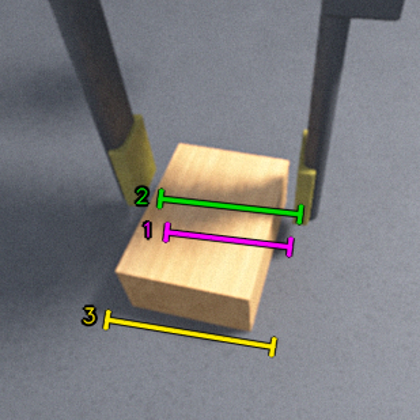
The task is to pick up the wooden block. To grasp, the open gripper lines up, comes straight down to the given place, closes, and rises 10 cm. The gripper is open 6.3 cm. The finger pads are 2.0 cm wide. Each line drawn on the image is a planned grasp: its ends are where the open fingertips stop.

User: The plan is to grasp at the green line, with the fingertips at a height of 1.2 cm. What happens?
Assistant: It's held firmly, and lifts cleanly.
